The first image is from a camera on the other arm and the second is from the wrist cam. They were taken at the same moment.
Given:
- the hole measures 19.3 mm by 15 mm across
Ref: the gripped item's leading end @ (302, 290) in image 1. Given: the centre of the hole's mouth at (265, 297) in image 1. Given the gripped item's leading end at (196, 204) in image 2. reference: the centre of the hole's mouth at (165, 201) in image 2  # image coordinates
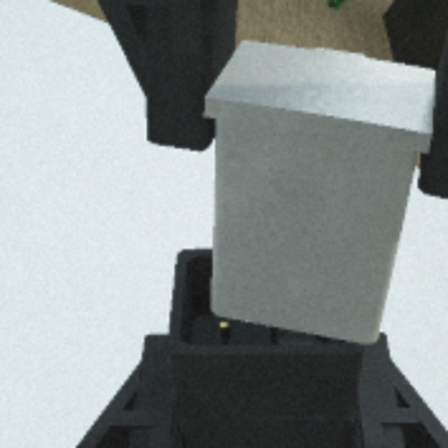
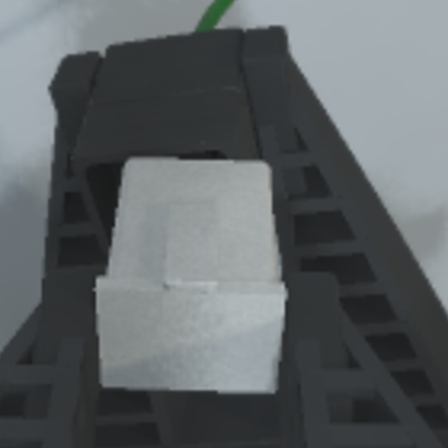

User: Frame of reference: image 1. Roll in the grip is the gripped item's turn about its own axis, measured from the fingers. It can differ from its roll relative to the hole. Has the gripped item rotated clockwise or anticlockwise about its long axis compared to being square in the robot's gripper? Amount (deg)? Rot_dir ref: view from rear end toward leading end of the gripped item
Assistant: 0°

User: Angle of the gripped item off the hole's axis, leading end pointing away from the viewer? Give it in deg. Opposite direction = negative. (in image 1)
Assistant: -4

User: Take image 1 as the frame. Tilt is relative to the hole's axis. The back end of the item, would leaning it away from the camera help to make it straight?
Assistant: No

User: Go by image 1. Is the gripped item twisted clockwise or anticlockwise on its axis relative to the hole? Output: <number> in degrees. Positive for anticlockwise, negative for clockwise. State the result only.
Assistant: -12

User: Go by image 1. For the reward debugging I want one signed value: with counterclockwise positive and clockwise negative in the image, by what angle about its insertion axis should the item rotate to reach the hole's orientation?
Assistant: 12°

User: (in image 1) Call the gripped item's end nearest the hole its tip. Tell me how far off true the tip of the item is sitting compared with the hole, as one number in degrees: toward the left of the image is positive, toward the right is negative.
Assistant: 4°

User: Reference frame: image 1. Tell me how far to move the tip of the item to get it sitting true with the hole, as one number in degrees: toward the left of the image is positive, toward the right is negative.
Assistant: -4°
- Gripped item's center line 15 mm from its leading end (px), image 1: (316, 182)
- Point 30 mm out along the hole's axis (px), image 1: (262, 70)
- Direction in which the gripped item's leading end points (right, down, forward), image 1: [-0.05, 0.69, 0.72]
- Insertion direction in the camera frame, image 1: [0.02, 0.64, 0.77]
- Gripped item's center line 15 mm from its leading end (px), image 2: (192, 276)
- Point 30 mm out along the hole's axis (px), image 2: (136, 372)
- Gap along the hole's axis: 1.2 mm
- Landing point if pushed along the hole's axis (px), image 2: (197, 199)
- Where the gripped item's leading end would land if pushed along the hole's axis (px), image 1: (302, 297)

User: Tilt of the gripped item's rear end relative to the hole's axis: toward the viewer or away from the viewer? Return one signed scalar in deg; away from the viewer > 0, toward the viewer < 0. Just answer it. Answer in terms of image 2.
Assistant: -5
